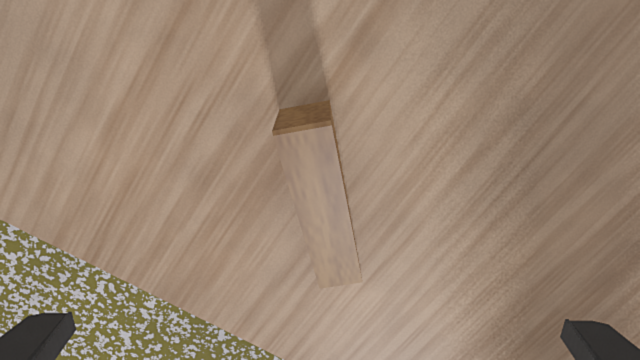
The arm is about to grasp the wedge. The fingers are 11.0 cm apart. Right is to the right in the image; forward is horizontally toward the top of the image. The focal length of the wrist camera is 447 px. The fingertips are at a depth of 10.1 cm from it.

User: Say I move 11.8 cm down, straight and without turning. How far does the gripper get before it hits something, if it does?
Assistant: About 11.2 cm
